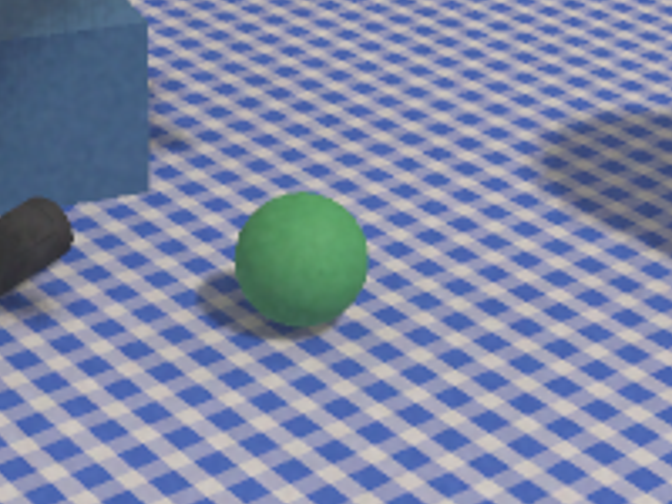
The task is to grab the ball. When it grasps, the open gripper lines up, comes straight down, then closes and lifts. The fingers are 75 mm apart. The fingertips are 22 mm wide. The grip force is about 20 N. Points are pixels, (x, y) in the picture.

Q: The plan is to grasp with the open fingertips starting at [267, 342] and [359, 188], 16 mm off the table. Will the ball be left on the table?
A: No
